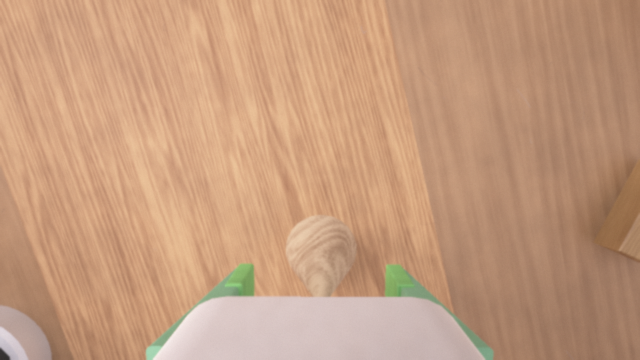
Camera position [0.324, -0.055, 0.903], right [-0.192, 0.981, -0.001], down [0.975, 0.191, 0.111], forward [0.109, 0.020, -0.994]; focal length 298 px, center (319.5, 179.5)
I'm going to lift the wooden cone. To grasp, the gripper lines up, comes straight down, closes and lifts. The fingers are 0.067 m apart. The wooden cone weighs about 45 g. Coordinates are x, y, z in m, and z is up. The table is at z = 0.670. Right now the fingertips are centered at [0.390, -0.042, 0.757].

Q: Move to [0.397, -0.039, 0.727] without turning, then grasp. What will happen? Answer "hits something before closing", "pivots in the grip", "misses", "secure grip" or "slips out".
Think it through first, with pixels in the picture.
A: Open fingertips: [268, 270] and [378, 270]
Their height above the table: 0.057 m
Way in: clear.
The fingers overlap it by 0.026 m from their tips.
Width at the pads: 0.019 m
Once gripped, the pads press on it about 20° from head-on.
Weight: about 45 g
Center of mass: [321, 260], 0.004 m horizontally from the middle of where it's gripped
The pads can hold that.
Answer: secure grip

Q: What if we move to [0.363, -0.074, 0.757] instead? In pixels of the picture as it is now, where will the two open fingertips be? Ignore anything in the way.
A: [201, 217] and [335, 217]

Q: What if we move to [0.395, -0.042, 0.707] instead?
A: [269, 253] and [368, 254]

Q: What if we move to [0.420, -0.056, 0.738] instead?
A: [231, 309] and [345, 309]

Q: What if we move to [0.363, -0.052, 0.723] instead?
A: [257, 211] and [367, 211]
